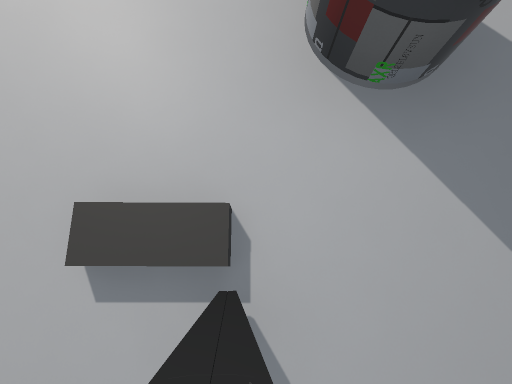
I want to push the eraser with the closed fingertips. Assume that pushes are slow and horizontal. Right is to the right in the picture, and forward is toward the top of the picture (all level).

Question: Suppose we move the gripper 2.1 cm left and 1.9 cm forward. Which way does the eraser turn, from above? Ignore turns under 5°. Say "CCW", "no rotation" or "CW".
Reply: CCW

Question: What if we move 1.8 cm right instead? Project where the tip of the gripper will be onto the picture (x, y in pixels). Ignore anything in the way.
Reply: [276, 307]

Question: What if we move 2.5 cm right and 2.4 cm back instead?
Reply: [297, 377]

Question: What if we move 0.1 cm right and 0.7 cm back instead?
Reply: [231, 326]

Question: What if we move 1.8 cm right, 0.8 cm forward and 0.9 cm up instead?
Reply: [277, 288]
